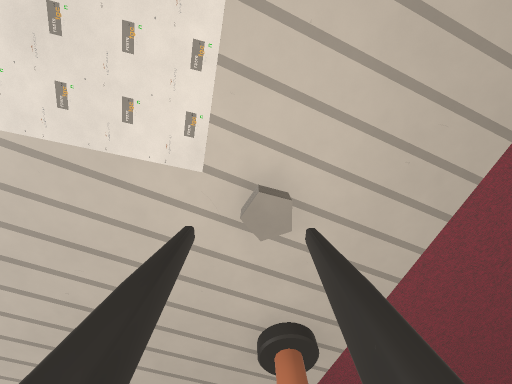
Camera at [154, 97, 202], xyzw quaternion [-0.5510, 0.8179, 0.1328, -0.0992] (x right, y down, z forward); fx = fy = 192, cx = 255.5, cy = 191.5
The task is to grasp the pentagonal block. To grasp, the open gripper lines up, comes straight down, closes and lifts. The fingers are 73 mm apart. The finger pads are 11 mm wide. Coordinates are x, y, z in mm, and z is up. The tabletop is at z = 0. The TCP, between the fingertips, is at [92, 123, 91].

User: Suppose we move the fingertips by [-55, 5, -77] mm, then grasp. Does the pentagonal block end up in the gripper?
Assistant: No

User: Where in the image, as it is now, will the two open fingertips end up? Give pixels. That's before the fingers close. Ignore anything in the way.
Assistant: [232, 237] and [297, 238]

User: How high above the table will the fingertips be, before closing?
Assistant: 15 mm

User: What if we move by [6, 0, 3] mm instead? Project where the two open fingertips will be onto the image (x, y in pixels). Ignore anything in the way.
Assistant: [189, 227] and [303, 229]

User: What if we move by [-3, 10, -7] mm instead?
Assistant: [186, 235] and [291, 237]
